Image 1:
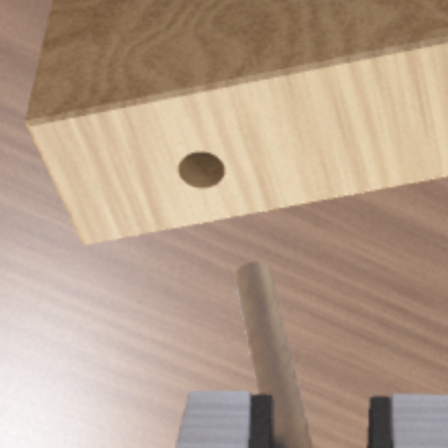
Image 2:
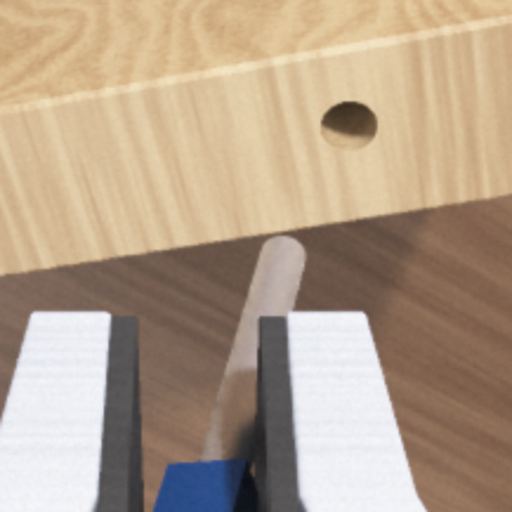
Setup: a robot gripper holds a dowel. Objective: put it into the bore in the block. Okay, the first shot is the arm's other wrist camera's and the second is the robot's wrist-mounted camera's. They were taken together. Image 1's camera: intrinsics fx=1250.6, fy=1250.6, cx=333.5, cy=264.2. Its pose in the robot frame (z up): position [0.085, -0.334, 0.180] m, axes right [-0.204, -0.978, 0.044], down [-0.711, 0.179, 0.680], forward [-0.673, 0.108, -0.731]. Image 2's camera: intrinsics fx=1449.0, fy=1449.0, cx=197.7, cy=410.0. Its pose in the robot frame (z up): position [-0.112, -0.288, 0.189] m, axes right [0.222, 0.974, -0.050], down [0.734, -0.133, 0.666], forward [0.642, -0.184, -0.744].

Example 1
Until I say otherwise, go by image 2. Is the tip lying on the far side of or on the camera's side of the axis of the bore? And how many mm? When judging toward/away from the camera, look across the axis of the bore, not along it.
Far side, 1.1 mm
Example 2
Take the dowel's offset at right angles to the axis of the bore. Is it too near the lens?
No
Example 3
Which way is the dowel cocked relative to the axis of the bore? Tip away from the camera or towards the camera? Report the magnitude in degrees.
Away, 1 degree
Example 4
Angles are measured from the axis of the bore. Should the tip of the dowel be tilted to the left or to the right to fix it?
The tip should be tilted to the left.
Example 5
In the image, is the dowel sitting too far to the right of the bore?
No
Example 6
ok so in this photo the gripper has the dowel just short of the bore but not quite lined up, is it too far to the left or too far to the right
too far to the left
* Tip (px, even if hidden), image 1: (252, 272)
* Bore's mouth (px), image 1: (201, 170)
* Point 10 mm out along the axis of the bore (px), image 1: (199, 215)
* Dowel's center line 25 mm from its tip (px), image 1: (284, 419)
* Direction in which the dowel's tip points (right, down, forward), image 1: [-0.20, -0.67, 0.71]
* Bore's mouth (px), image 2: (349, 126)
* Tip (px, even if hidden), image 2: (284, 251)
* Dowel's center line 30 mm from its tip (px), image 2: (232, 436)
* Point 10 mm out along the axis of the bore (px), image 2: (351, 172)
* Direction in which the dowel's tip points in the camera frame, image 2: [0.20, -0.65, 0.73]
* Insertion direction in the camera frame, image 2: [0.05, -0.67, 0.74]
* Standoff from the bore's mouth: 23.5 mm
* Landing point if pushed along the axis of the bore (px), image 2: (285, 136)
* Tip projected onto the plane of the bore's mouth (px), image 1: (253, 160)
